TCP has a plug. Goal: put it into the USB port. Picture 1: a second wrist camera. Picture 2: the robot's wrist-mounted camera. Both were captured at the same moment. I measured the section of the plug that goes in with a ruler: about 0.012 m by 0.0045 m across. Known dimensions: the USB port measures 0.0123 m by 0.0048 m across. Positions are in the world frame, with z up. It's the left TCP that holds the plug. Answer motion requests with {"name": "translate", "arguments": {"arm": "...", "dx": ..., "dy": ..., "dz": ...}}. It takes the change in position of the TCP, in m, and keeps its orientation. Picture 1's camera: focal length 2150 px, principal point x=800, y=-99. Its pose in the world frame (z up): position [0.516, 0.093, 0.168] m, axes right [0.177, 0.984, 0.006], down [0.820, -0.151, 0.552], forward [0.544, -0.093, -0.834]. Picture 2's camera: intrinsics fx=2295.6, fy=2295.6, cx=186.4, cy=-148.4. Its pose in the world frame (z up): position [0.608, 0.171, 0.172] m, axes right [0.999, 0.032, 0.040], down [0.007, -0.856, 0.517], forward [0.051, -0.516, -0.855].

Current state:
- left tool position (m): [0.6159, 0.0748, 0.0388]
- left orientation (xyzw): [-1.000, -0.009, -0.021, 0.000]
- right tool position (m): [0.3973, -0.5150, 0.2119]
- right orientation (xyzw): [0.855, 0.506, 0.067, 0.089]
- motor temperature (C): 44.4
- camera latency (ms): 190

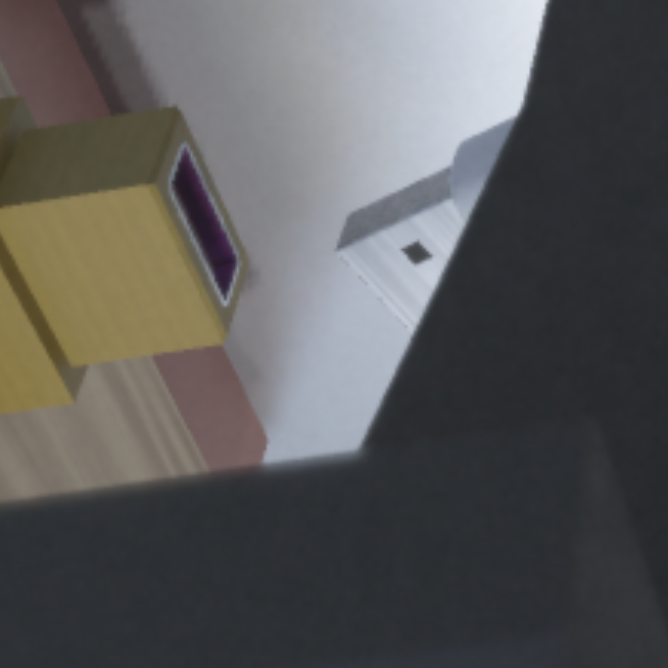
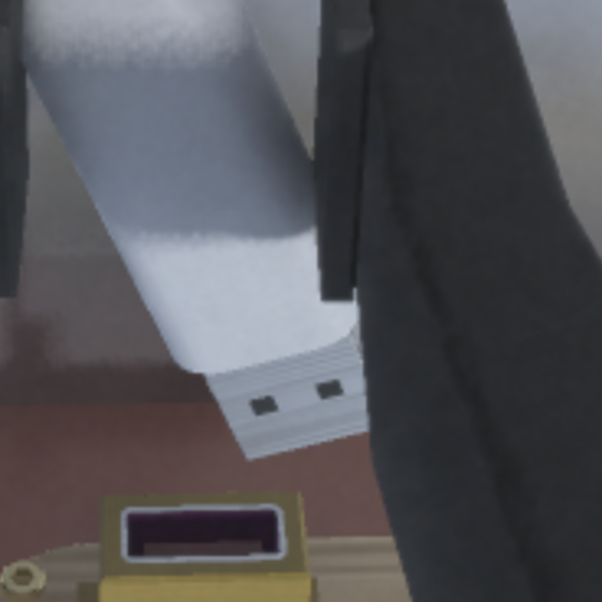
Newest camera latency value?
190 ms
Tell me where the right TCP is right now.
[0.3973, -0.5150, 0.2119]
